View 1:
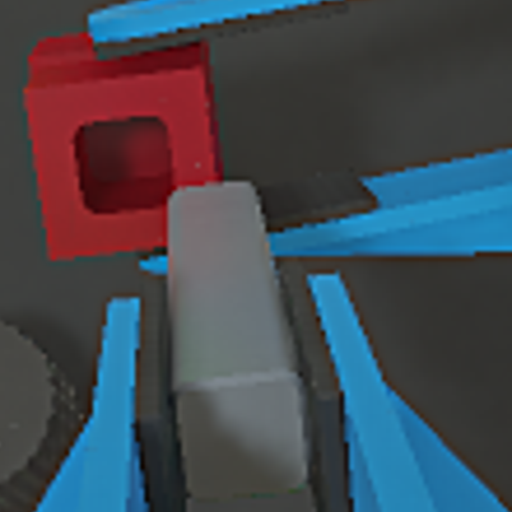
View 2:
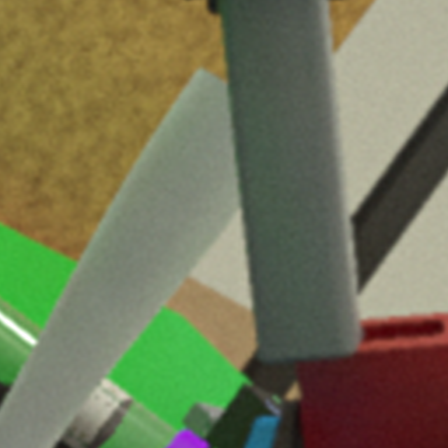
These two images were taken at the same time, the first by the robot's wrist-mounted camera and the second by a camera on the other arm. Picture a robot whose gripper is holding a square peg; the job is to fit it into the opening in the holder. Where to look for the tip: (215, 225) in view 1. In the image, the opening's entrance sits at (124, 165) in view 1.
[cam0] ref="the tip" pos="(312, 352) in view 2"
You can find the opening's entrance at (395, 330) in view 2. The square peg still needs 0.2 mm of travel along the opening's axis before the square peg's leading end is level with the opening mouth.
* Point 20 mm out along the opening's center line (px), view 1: (119, 200)
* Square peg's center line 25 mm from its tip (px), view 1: (222, 278)
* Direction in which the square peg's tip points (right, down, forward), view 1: [0.01, -0.31, 0.95]
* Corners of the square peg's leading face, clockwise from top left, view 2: (276, 347), (358, 340), (351, 357), (261, 364)
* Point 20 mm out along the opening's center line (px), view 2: (382, 193)
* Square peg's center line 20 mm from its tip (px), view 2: (295, 203)
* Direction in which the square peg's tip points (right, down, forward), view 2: [0.10, 0.97, 0.23]
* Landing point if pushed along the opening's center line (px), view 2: (312, 353)
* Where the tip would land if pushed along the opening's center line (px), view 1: (215, 225)

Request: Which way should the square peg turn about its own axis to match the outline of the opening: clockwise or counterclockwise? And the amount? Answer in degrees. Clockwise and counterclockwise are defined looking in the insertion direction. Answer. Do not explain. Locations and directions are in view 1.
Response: 0 degrees

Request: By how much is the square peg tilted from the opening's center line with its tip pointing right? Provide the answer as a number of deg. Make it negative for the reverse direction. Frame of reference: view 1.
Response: 0

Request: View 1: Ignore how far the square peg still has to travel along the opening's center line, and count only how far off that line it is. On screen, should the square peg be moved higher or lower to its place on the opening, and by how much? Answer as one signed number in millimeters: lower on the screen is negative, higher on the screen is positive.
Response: +9 mm

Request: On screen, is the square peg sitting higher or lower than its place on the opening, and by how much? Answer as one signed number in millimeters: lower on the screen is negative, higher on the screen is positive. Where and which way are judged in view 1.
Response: -9 mm

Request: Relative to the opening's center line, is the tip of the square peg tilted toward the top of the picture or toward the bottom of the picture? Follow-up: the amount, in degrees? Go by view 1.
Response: 0 degrees

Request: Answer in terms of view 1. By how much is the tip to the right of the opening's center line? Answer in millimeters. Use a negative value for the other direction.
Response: 13

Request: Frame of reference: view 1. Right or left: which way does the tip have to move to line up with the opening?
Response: Left
